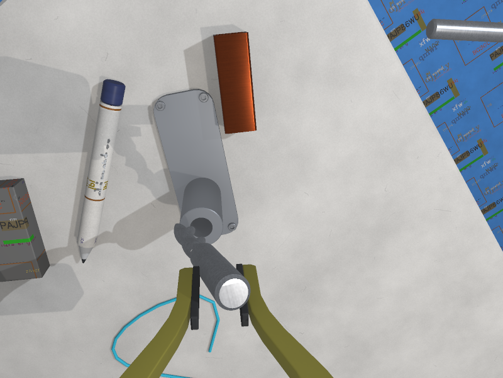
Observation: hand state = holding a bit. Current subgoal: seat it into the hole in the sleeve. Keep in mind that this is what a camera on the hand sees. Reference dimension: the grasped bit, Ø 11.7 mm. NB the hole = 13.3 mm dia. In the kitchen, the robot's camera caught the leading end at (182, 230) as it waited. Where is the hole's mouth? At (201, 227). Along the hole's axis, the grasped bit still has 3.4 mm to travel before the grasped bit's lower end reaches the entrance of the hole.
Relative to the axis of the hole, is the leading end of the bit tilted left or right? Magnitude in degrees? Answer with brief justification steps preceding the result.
Leading end at (182, 230)
50 mm back along its center line: (198, 249)
If it were straight, that would be at (176, 282)
The difference has a component of 19.4 px right
At about 2.2 px/mm, that's 19.4 / 2.2 = 8.8 mm
Its tail end leans asin(8.8 / 50) = 10° that way, so its leading end points left
Answer: Left, 10°
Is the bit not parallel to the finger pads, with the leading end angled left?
Yes
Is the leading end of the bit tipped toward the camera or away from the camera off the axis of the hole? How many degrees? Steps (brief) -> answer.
Leading end at (182, 230)
50 mm back along its center line: (198, 249)
If it were straight, that would be at (176, 282)
The difference has a component of 29.8 px toward the camera
At about 1.85 px/mm, that's 29.8 / 1.85 = 16.1 mm
Its tail end leans asin(16.1 / 50) = 19° that way, so its leading end points away from the camera
Answer: Away, 19°
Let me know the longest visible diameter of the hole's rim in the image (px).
23 px
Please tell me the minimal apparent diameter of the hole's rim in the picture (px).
20 px
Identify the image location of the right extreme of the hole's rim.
(212, 228)
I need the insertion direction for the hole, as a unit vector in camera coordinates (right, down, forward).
[-0.10, -0.39, 0.92]
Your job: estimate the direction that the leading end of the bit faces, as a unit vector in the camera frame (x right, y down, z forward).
[-0.31, -0.08, 0.95]
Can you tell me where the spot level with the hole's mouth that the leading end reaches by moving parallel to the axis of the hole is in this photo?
(183, 227)
